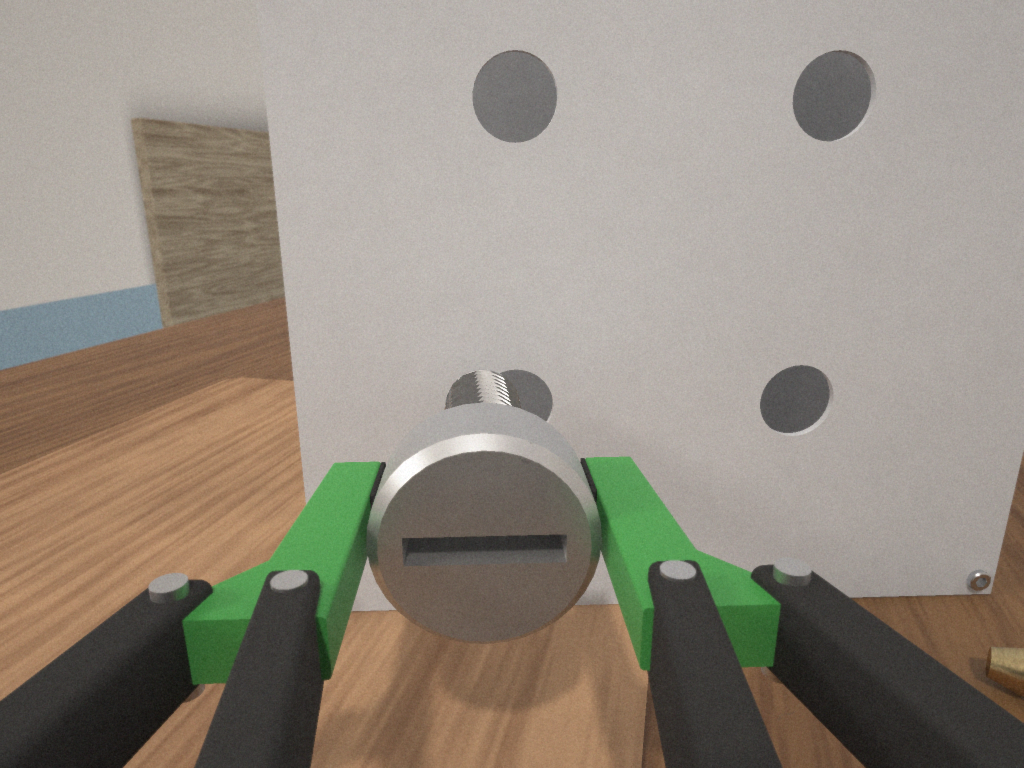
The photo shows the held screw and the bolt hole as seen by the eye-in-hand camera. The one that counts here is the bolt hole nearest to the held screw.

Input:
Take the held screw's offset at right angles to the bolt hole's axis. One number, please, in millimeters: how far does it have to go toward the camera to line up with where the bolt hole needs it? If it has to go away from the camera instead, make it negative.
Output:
-4.3 mm
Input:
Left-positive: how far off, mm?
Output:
8.9 mm
